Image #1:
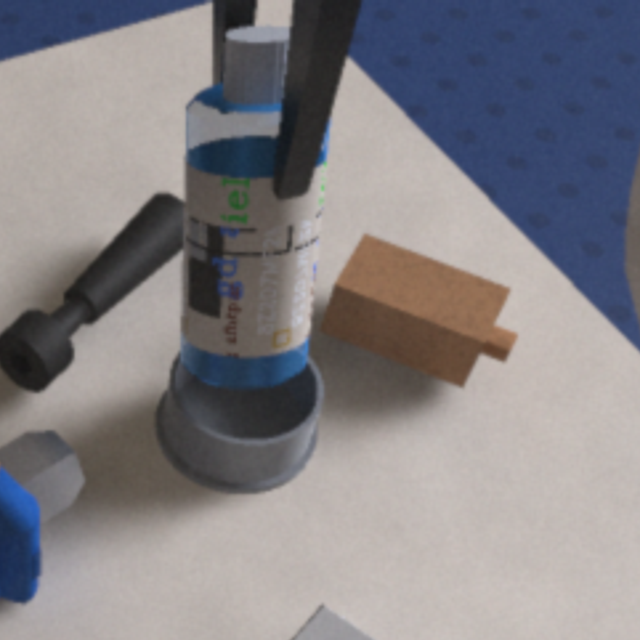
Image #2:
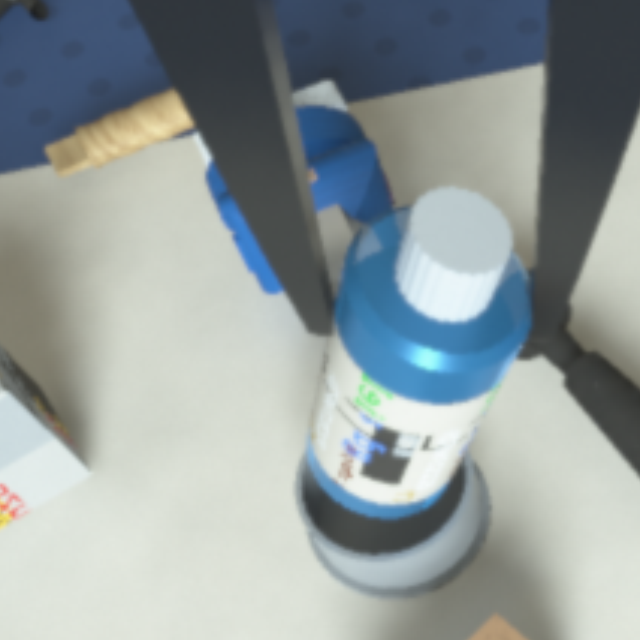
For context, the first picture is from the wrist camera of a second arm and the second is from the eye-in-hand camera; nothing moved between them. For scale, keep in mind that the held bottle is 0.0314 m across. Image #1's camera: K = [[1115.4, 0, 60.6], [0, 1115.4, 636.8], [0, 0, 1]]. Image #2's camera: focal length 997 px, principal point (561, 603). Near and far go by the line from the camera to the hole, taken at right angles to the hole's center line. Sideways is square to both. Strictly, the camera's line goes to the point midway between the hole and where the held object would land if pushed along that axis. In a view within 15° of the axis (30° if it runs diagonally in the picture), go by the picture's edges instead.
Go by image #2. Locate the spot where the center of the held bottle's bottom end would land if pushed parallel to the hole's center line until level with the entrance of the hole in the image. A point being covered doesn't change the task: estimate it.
(386, 470)
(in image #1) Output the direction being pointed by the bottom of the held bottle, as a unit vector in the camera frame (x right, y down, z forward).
[0.05, 0.77, 0.63]
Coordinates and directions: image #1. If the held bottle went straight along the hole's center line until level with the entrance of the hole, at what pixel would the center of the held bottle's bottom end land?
(237, 383)
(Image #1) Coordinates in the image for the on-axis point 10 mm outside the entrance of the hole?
(253, 356)
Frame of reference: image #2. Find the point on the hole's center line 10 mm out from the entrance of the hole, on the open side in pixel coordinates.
(373, 457)
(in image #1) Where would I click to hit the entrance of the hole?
(246, 383)
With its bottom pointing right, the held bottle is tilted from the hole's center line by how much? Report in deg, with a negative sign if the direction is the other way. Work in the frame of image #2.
-19
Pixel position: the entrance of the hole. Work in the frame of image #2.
(383, 479)
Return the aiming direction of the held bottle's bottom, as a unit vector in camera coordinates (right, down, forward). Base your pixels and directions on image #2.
[-0.33, 0.31, 0.89]
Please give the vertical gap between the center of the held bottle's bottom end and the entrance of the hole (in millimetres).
7.1 mm
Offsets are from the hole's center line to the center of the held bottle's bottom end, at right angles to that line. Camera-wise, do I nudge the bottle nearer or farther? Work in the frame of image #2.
nearer
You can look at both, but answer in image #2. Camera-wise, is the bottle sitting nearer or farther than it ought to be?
farther
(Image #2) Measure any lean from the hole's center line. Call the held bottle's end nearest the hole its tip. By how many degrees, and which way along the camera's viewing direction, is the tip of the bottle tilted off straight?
11° away from the camera
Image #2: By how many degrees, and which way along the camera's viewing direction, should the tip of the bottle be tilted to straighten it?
11° toward the camera
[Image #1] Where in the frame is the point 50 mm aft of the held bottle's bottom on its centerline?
(255, 157)
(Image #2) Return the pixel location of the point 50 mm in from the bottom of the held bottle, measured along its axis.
(427, 324)
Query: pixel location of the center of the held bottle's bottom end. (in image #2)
(379, 454)
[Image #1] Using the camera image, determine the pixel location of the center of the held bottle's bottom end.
(242, 364)
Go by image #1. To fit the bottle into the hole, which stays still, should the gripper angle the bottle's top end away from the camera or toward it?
Angle the top end 20 degrees toward the camera.
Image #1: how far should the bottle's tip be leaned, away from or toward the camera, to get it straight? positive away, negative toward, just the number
+20°
